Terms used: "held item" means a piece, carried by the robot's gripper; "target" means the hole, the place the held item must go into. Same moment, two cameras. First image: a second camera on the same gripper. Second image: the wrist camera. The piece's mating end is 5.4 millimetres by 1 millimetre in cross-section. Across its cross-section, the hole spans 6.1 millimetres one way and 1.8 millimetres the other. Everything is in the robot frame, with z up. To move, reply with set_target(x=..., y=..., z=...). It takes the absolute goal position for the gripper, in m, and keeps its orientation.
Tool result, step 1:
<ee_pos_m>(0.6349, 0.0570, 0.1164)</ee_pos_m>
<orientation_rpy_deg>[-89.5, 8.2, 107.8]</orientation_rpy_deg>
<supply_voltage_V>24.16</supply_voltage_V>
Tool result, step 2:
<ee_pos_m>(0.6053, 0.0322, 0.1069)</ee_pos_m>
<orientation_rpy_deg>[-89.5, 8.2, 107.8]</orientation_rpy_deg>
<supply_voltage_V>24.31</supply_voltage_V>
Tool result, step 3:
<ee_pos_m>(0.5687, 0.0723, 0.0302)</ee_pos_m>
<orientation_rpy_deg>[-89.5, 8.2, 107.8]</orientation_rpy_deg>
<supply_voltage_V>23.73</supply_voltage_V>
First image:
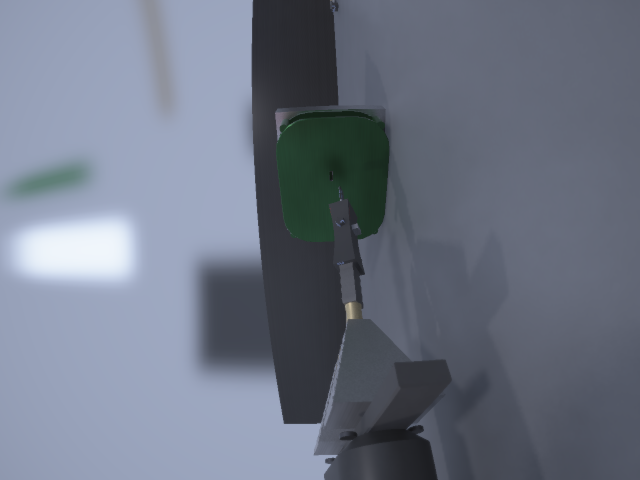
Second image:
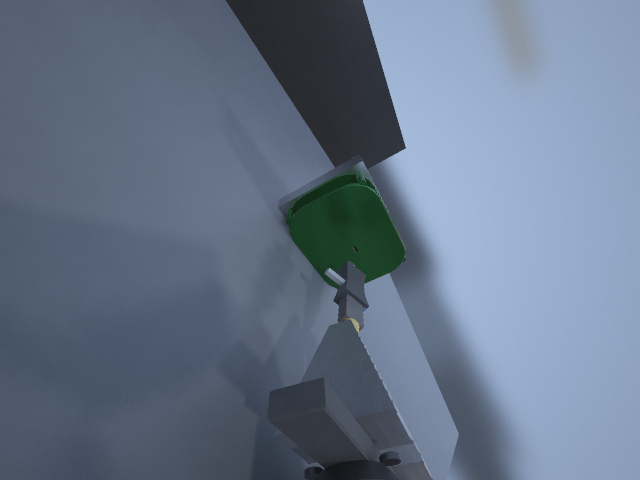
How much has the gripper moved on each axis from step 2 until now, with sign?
(-0.0366, 0.0401, -0.0767)
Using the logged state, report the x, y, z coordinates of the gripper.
(0.5687, 0.0723, 0.0302)
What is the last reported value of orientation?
[-89.5, 8.2, 107.8]
